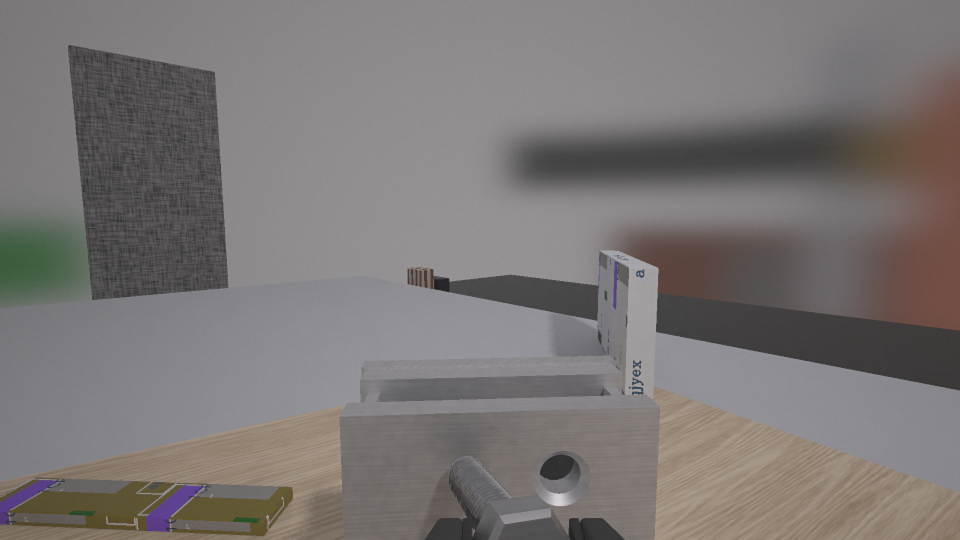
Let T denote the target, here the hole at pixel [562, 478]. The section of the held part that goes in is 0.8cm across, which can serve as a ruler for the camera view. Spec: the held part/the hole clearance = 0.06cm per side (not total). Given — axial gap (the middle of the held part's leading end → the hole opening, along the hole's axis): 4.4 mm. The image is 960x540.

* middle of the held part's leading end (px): x=466, y=475
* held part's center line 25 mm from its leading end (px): x=502, y=526
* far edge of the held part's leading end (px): x=471, y=493
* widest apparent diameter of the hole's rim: 42 px
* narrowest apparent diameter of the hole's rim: 39 px
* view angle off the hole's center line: 33 degrees
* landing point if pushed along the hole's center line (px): x=465, y=463
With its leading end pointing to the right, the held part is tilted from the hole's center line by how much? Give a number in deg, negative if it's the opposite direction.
-14
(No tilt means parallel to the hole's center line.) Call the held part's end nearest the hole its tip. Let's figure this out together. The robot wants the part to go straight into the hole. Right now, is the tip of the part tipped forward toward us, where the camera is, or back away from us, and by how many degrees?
Back away from us, 10 degrees.
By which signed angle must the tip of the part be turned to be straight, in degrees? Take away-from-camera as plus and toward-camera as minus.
-10°
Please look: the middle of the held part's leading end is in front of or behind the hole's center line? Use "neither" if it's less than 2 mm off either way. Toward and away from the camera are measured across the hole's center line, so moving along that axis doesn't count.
in front
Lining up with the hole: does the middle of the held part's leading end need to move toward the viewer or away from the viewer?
away
